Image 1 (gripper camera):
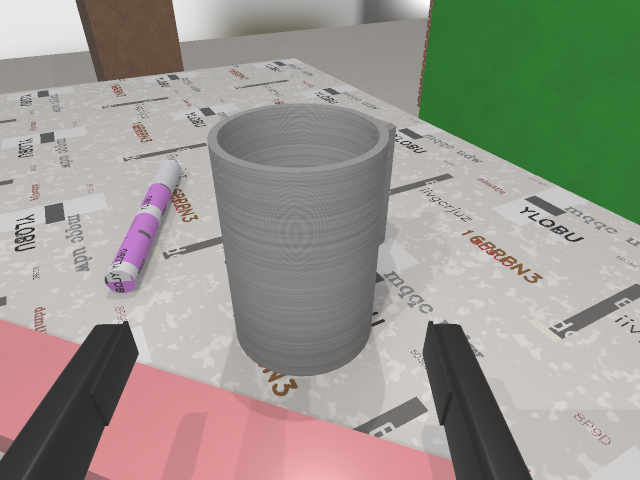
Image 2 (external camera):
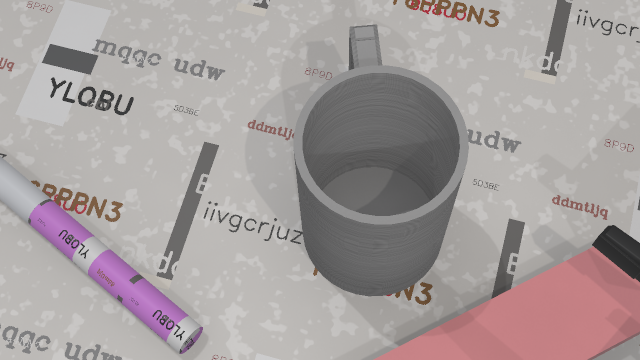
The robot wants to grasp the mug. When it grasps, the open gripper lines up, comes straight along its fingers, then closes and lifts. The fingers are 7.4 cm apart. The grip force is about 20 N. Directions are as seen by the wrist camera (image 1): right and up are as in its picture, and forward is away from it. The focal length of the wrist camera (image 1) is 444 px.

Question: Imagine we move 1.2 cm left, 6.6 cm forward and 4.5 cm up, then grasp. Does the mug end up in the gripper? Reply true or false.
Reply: false
